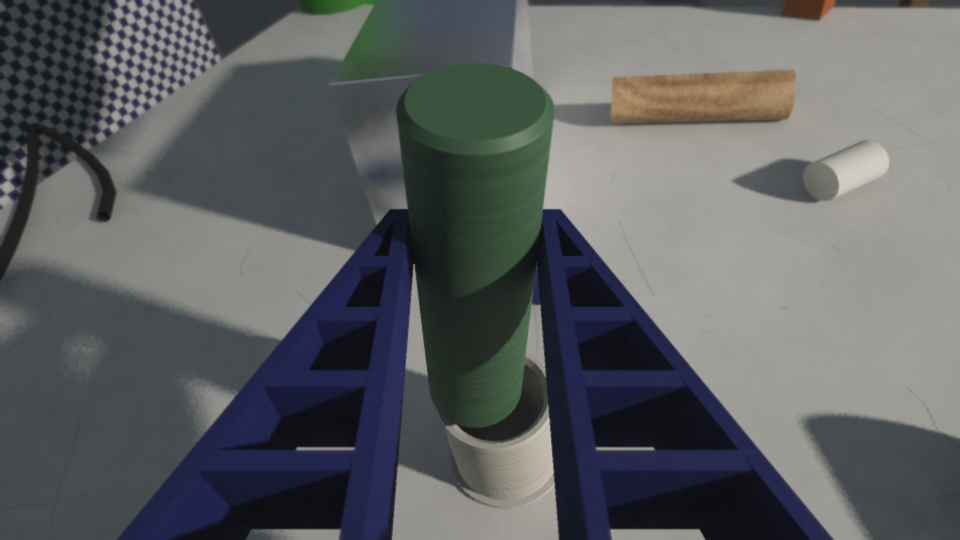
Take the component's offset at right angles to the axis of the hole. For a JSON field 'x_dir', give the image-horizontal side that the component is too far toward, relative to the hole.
left
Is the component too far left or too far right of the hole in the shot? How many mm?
Left, 5.1 mm
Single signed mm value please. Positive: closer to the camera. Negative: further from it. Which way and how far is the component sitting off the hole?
-1.2
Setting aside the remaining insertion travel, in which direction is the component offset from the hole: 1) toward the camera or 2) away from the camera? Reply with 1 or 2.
2
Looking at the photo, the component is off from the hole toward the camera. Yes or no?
No
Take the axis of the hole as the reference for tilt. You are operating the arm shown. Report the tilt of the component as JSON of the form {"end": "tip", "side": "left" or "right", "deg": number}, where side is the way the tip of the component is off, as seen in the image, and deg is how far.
{"end": "tip", "side": "left", "deg": 7.3}
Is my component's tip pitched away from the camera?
Yes.
